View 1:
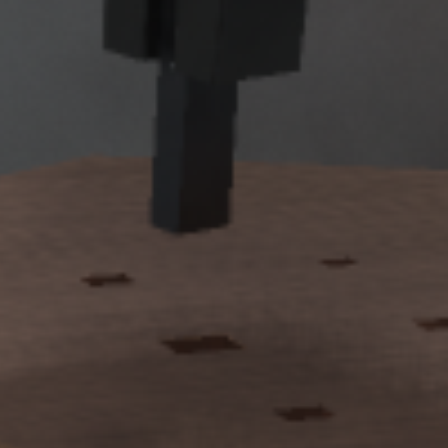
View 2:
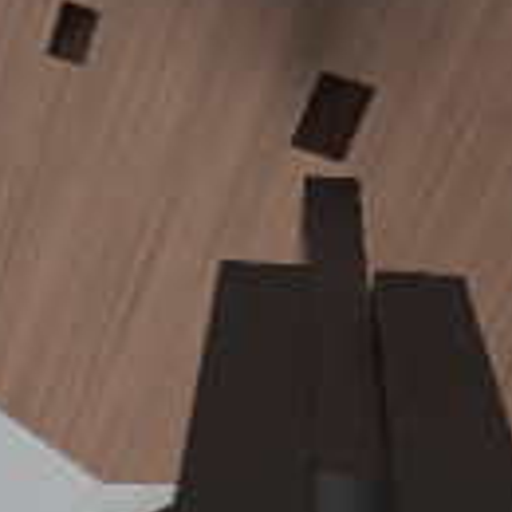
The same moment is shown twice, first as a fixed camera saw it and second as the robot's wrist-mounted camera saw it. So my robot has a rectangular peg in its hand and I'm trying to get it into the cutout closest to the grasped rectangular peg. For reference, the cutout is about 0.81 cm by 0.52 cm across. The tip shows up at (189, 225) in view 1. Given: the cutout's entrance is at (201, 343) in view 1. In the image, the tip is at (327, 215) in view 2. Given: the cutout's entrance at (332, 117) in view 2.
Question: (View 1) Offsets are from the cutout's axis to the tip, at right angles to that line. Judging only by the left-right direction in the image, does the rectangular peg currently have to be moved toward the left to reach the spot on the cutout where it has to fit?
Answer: No
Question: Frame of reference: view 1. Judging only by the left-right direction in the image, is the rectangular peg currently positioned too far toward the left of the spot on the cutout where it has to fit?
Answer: Yes
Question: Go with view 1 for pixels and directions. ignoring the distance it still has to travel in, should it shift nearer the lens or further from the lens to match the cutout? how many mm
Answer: further from the lens, 1 mm
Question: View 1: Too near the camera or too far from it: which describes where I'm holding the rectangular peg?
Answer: Too near the camera.
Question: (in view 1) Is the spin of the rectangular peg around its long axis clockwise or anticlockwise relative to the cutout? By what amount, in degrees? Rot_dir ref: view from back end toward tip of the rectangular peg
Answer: Anticlockwise, 16.1°
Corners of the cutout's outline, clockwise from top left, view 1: (157, 339), (224, 334), (245, 348), (178, 353)
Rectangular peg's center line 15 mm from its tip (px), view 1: (197, 92)
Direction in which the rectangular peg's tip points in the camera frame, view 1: [-0.02, 0.97, 0.25]
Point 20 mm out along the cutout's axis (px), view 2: (339, 231)
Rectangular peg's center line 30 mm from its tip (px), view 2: (338, 434)
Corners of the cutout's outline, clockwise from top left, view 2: (321, 70), (376, 88), (342, 163), (289, 146)
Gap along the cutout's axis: 14 mm
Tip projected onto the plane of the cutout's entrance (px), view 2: (323, 139)
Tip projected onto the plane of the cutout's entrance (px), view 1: (182, 345)
